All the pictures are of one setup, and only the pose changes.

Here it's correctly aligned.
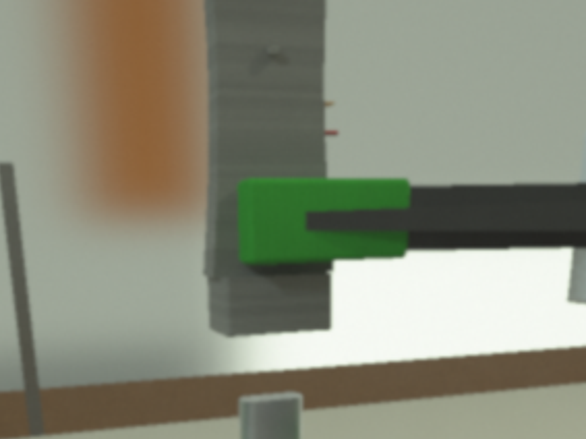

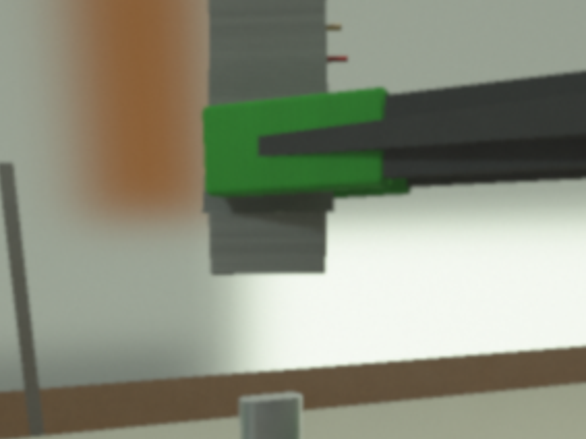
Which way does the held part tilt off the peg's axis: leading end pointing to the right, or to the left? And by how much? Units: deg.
left, 1°
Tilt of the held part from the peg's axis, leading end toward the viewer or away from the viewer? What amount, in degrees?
away, 2°
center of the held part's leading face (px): (269, 271)
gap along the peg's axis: 24 mm

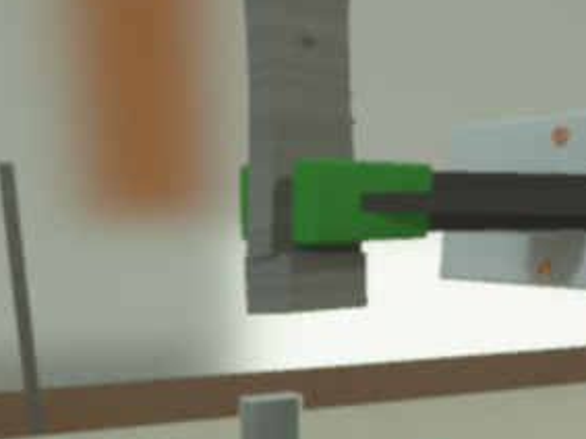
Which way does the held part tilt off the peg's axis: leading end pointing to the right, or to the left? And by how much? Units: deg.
right, 2°
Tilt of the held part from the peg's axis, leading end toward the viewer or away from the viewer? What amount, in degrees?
toward, 4°
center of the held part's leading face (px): (308, 311)
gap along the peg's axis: 16 mm

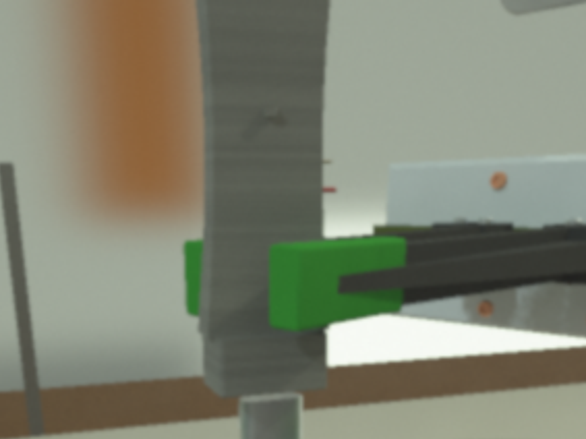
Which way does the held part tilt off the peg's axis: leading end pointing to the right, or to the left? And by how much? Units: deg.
left, 1°
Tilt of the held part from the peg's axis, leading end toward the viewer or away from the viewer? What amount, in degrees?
away, 2°
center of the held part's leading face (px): (264, 385)
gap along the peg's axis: 3 mm

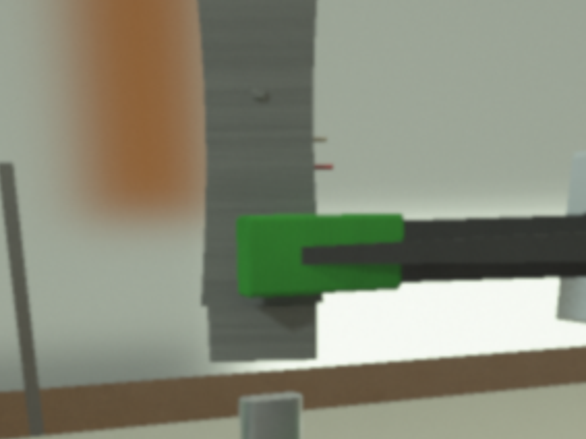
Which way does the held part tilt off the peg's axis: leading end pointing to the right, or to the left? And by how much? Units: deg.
0°
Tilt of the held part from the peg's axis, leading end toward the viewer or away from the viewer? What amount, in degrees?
0°
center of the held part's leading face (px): (263, 356)
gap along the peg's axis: 7 mm

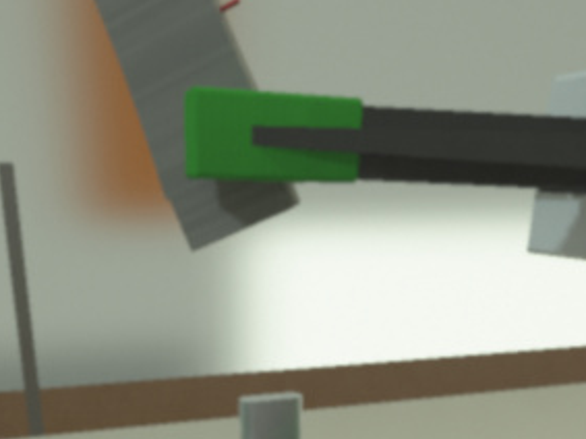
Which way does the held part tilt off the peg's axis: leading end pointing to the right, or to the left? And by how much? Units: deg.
right, 21°
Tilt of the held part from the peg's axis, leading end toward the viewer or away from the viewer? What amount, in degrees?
away, 2°
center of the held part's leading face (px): (247, 227)
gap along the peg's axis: 32 mm

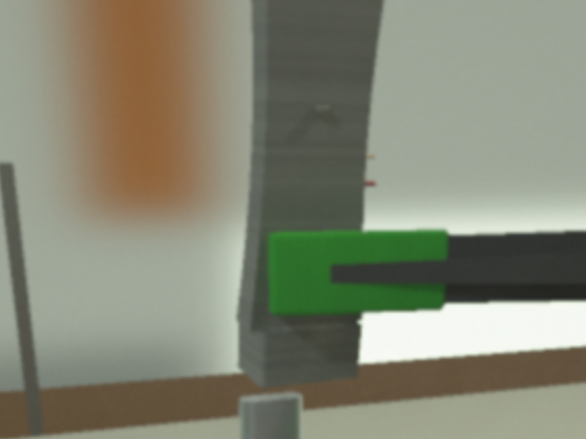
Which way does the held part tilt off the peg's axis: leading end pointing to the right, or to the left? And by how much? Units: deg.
left, 3°
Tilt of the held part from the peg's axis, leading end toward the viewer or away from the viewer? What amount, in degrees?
away, 8°
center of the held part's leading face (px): (297, 372)
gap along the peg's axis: 4 mm

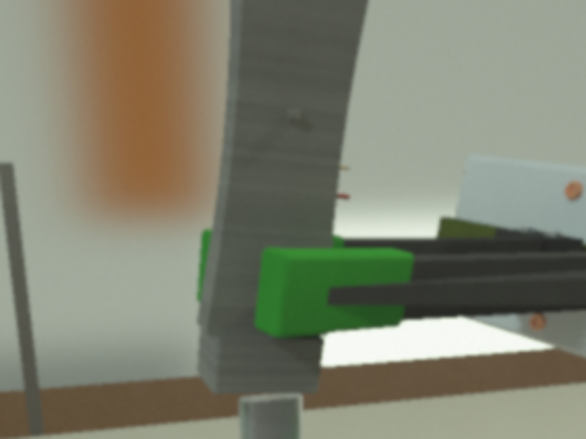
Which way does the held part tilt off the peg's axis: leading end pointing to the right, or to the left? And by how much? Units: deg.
left, 7°
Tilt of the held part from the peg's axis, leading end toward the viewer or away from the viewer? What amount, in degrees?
away, 7°
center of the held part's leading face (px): (256, 382)
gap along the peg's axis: 3 mm
